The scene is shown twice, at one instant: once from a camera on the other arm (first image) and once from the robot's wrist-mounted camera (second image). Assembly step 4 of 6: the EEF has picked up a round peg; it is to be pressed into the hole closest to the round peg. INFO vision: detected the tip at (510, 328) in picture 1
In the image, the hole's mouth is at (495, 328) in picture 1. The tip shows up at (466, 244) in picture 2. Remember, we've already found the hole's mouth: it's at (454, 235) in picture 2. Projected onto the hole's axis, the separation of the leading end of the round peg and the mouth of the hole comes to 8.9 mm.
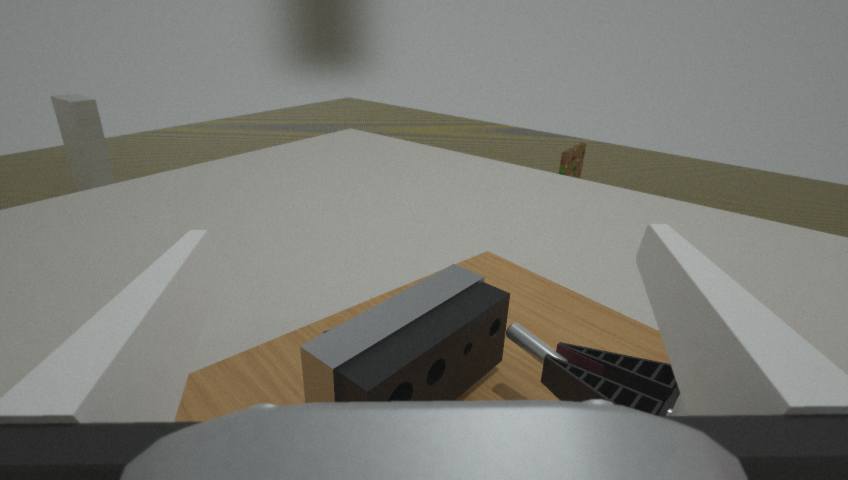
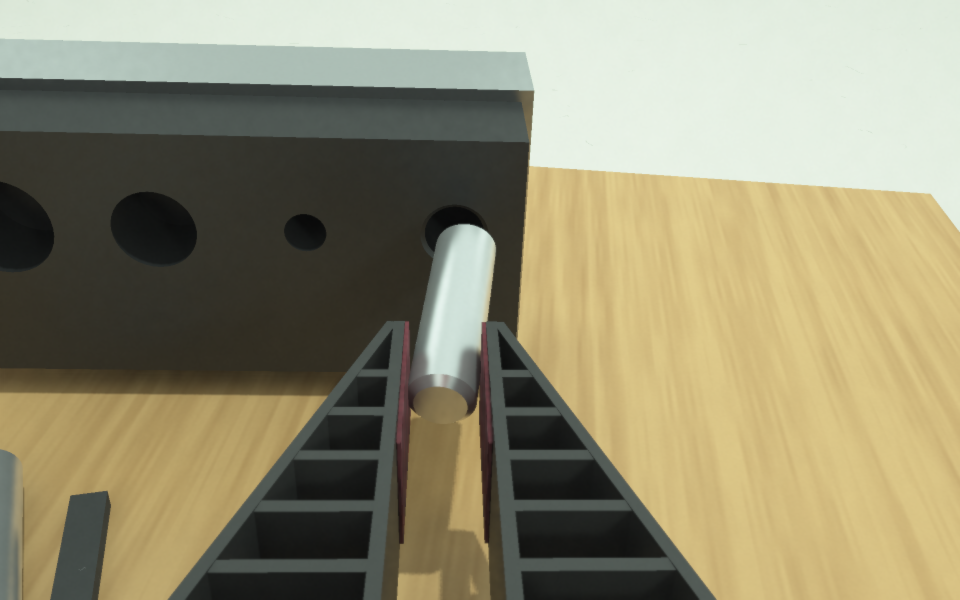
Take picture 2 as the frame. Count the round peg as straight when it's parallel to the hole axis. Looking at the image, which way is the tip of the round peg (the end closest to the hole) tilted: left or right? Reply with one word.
right

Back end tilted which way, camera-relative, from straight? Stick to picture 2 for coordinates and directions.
Away from the camera.

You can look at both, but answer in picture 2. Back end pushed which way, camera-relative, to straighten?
Toward the camera.

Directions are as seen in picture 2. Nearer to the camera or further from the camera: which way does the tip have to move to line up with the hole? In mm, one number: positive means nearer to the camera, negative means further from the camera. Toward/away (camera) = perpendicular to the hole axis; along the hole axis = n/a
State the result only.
-2.9

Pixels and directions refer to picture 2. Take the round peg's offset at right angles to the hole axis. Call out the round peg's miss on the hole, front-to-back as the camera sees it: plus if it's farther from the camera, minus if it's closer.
-2.9 mm

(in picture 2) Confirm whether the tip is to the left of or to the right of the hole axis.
Right

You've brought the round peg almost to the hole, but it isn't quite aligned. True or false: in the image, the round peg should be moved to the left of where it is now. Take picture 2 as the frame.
True
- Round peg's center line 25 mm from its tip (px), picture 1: (544, 354)
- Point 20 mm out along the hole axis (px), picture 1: (524, 342)
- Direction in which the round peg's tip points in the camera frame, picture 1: [-0.66, -0.48, 0.58]
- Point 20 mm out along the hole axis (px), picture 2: (455, 291)
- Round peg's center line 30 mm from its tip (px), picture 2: (447, 363)
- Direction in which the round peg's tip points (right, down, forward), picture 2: [0.09, -0.65, 0.75]
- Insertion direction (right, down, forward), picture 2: [-0.03, -0.53, 0.85]
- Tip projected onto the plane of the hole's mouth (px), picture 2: (465, 221)
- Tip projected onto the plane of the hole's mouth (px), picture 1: (497, 322)
